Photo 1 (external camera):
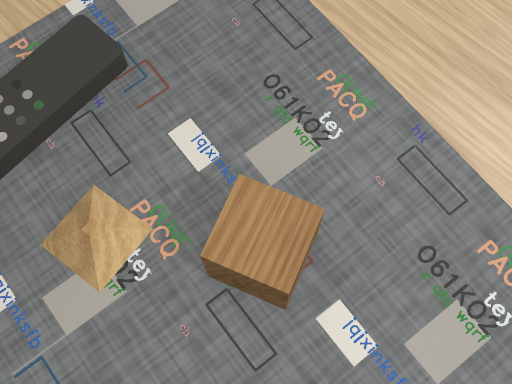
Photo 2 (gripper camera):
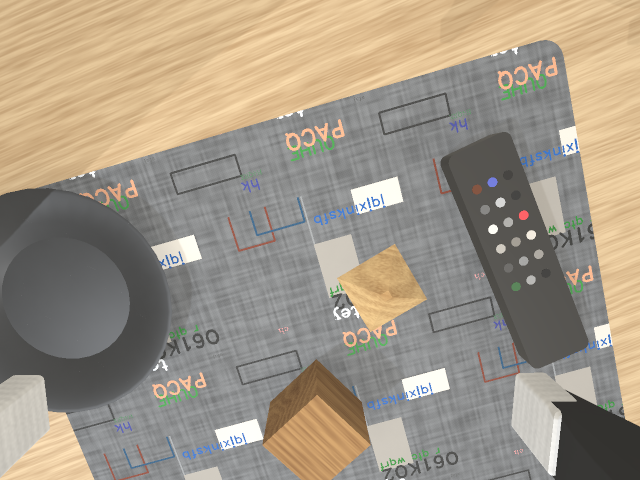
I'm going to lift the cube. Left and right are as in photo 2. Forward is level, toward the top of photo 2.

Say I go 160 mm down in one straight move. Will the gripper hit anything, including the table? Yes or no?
No
